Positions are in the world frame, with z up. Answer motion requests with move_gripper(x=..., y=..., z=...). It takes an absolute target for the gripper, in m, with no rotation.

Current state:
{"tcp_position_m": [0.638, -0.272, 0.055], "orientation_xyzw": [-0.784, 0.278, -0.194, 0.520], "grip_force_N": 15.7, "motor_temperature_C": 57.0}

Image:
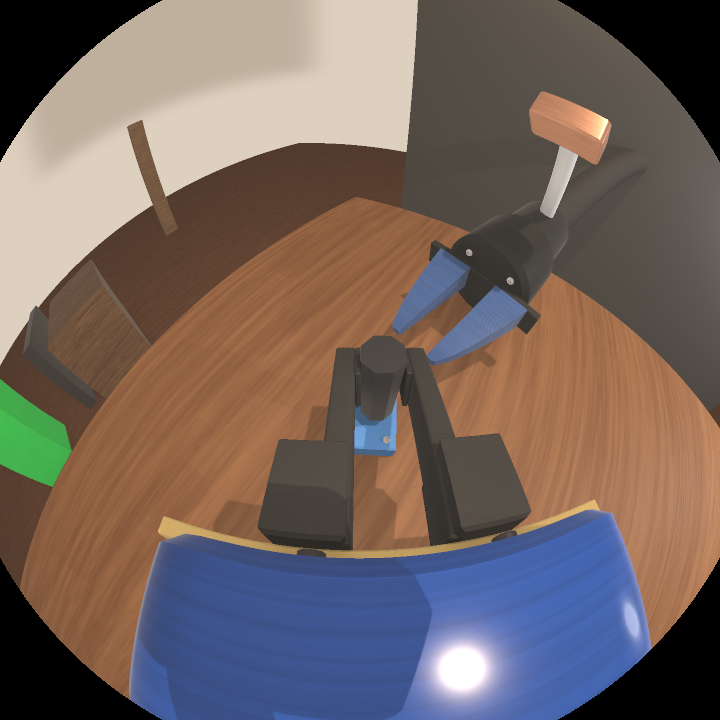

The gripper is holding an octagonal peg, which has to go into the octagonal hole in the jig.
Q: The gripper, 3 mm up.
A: move_gripper(x=0.638, y=-0.272, z=0.058)
